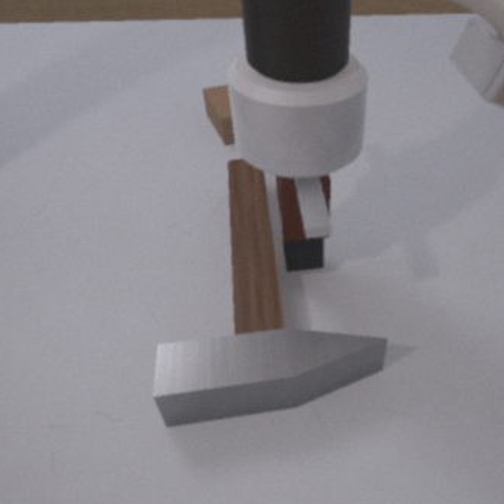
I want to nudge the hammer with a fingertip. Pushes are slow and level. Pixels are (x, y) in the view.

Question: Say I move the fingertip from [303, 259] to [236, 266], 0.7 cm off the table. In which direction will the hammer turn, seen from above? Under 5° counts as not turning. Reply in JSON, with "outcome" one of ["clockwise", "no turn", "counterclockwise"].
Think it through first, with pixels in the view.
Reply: In the view, it goes mostly left.
The center of mass is at [255, 358]. Projected to the push's height, it's at [256, 366].
The push's line passes above the center of mass.
Pushing left, above the center of mass, turns it counterclockwise.
Answer: {"outcome": "counterclockwise"}
